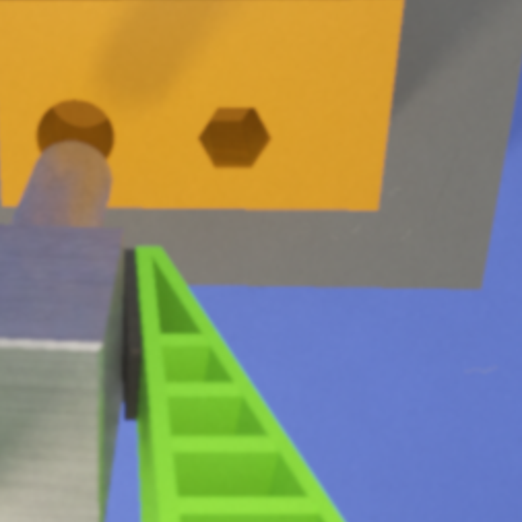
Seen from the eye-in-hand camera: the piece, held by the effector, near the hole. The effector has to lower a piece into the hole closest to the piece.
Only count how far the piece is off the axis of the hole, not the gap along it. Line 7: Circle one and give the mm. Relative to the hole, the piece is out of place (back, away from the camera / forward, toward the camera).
Back, away from the camera, 4 mm
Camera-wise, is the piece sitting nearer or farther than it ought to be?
farther
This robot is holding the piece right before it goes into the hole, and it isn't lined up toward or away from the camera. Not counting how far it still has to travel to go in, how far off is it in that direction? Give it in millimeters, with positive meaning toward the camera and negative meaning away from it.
-4 mm
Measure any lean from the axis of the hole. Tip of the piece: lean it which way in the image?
Left
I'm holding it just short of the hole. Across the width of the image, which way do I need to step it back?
To the left.
